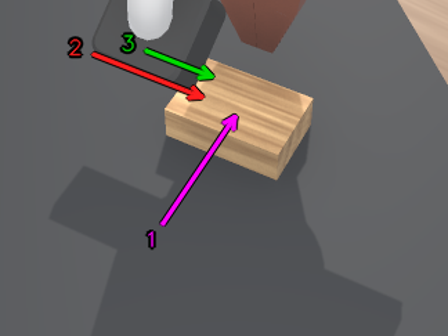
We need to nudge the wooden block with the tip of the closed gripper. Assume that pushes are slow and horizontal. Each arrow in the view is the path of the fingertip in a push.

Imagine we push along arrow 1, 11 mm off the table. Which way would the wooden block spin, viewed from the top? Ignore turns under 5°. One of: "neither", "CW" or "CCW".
neither
